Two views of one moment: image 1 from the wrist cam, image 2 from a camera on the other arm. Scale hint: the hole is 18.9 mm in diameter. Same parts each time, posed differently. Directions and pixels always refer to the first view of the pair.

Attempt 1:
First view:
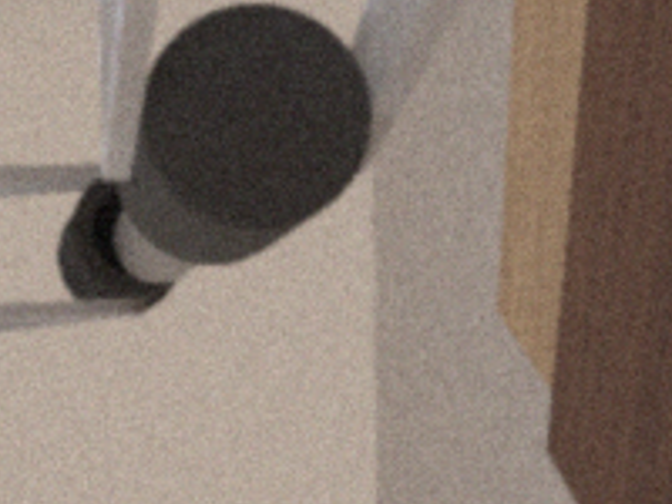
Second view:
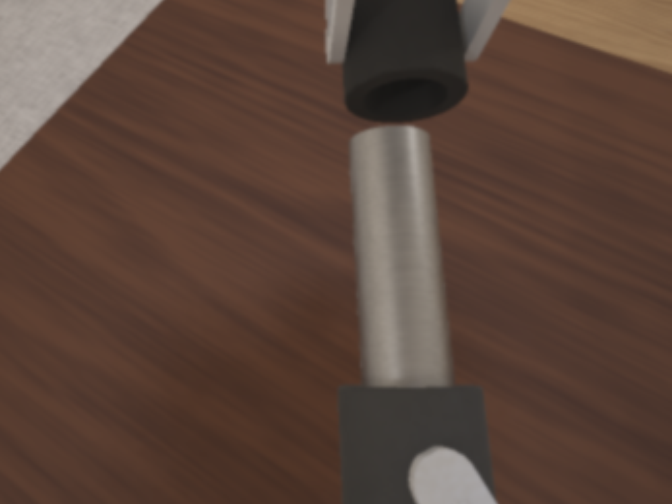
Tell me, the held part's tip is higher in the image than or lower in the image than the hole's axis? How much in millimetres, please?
lower, 3.6 mm
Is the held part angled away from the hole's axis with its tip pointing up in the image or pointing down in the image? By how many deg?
up, 0.1°
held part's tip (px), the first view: (159, 238)
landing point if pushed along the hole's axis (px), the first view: (153, 246)

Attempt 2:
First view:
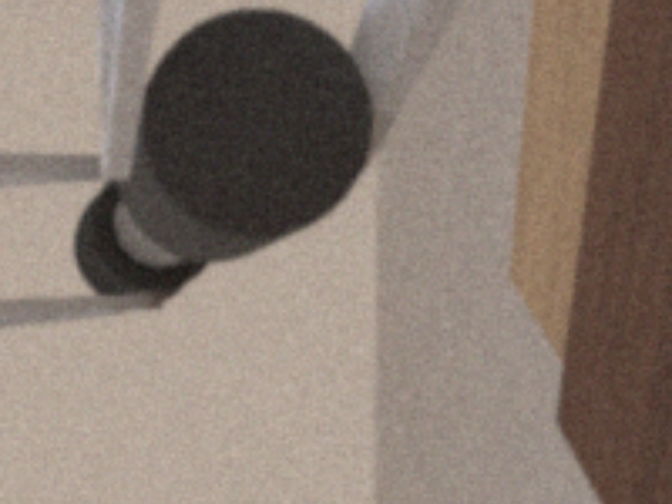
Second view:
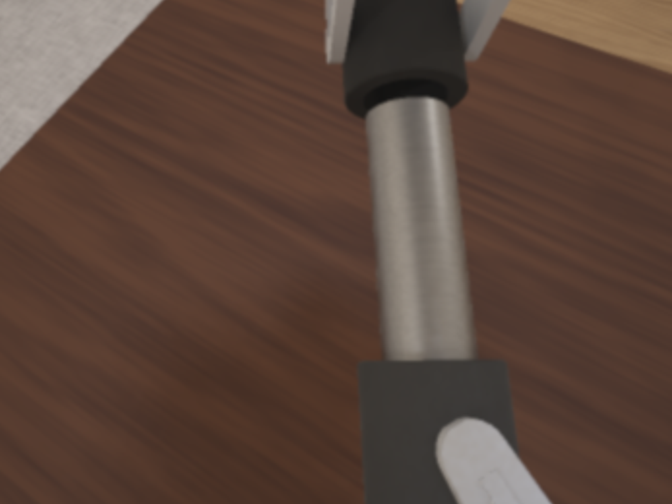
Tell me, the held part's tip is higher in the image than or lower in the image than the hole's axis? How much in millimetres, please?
0.0 mm
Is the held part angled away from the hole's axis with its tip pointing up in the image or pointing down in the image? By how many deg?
0.0°
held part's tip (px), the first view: (159, 221)
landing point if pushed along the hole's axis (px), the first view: (156, 224)

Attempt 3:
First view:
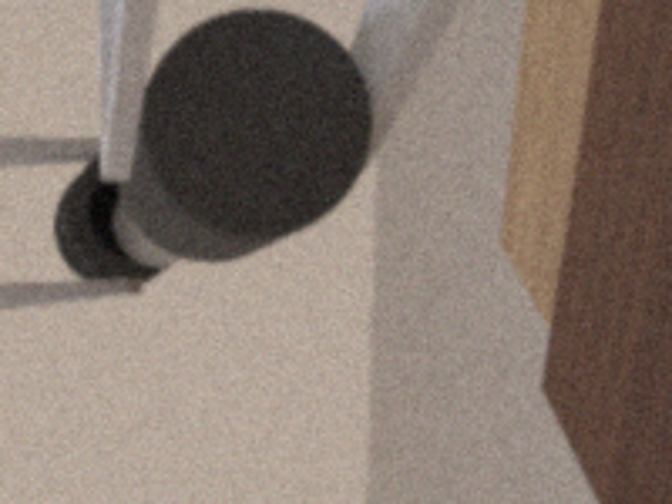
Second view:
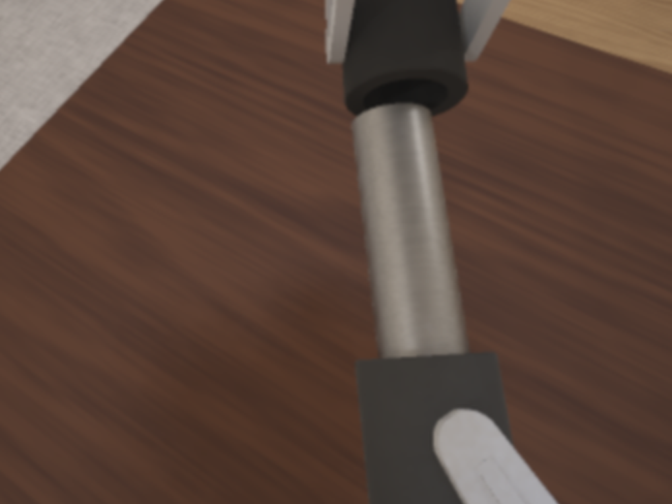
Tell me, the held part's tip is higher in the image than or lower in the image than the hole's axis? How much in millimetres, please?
lower, 2.5 mm
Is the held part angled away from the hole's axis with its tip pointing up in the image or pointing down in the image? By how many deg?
down, 2.9°
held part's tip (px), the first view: (159, 221)
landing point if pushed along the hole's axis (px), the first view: (156, 223)

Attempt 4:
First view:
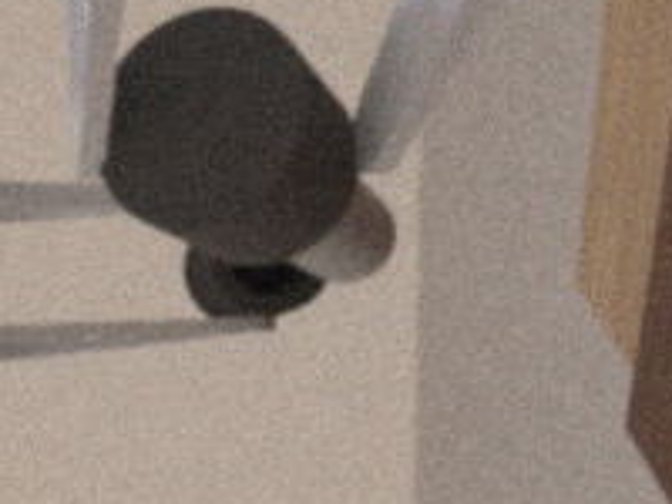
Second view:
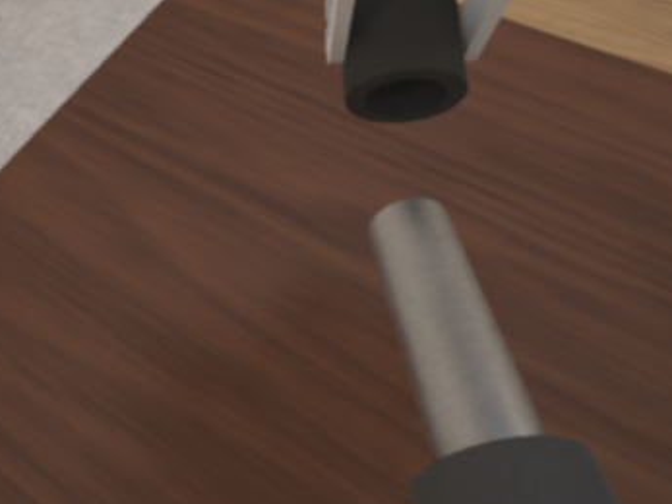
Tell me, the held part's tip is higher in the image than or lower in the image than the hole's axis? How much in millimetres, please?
higher, 0.1 mm
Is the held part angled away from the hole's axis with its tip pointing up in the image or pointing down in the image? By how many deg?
down, 4.2°
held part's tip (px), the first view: (346, 236)
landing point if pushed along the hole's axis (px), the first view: (307, 253)

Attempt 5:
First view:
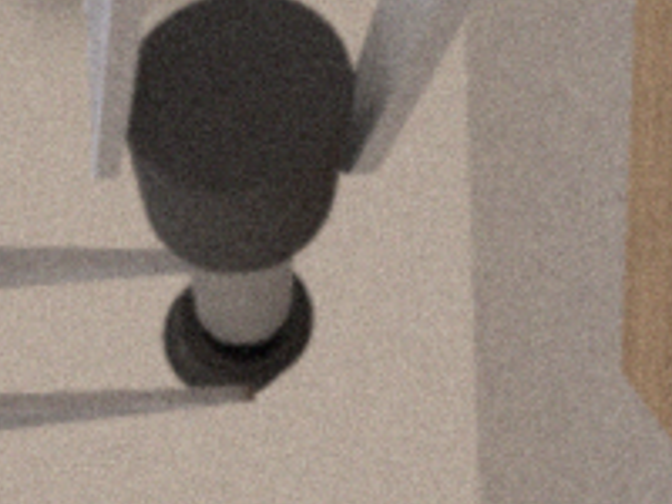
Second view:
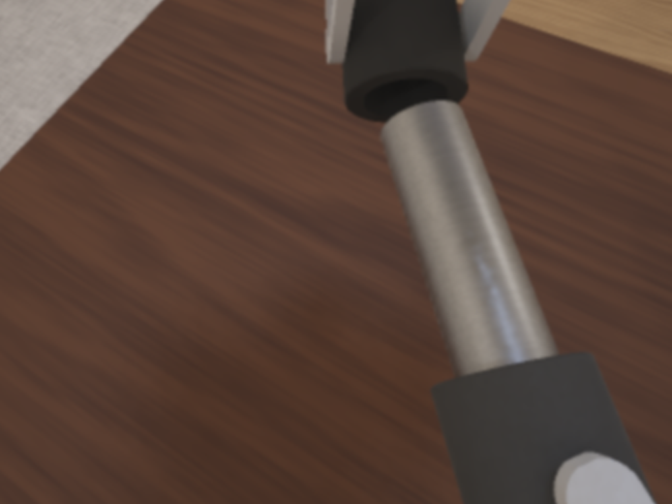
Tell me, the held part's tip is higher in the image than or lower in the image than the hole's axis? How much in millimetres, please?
higher, 2.4 mm
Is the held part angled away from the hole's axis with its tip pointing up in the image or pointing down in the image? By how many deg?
down, 9.6°
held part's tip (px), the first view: (242, 299)
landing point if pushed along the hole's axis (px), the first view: (237, 305)
